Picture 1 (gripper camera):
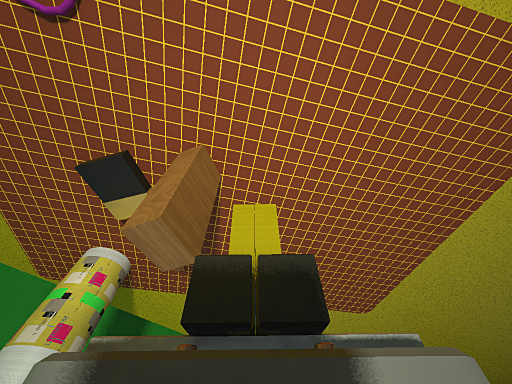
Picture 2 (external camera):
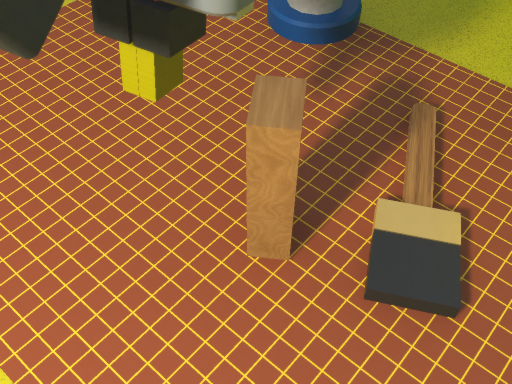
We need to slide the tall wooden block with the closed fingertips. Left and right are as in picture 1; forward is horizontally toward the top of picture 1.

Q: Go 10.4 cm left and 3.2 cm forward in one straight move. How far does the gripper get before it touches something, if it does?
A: All the way
